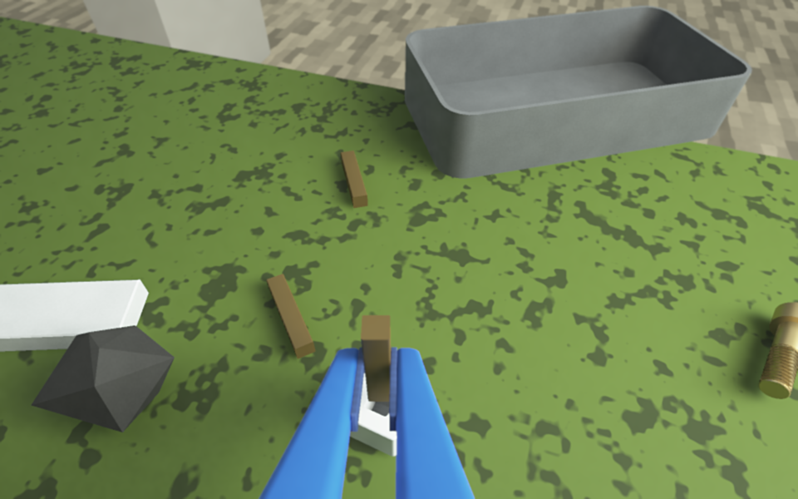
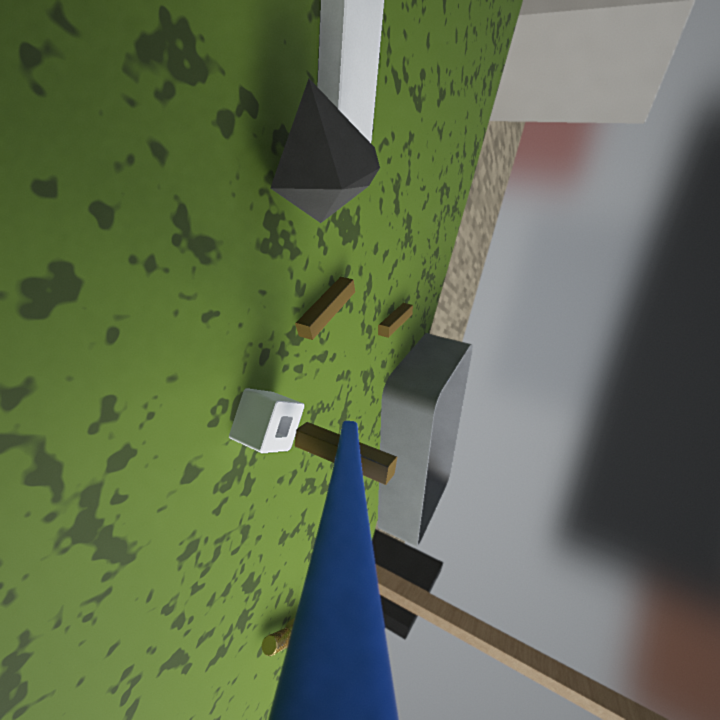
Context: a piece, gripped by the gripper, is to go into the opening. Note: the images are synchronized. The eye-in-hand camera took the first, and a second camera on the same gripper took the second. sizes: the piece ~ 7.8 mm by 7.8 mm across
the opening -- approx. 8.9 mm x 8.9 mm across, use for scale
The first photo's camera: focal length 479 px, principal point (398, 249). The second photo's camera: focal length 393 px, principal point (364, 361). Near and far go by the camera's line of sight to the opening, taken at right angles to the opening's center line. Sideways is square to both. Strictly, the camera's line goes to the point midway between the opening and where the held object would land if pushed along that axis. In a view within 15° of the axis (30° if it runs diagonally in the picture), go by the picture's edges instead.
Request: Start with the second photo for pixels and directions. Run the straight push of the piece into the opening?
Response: No. Turn the piece 24.6 deg clockwise, as seen from its rear end. Then slide it straight in.
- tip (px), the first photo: (379, 390)
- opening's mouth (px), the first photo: (380, 401)
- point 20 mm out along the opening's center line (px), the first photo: (379, 373)
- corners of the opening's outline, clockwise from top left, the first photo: (374, 385), (397, 395), (386, 417), (363, 407)
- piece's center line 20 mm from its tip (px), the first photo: (377, 360)
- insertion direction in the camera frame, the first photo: [-0.01, 0.66, 0.75]
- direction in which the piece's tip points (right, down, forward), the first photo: [0.00, 0.67, 0.75]
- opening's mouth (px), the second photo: (284, 427)
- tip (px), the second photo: (301, 433)
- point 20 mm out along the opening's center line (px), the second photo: (326, 444)
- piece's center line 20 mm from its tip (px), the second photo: (345, 451)
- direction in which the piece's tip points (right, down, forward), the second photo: [-0.88, -0.26, 0.40]
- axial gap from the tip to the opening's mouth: 8.2 mm
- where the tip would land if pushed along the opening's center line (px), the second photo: (284, 426)
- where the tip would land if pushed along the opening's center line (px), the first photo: (380, 401)

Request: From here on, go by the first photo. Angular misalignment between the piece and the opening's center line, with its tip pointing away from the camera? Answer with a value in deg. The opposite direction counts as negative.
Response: -0.2

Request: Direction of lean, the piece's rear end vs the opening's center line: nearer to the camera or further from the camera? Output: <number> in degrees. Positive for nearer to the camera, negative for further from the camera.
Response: -0.2
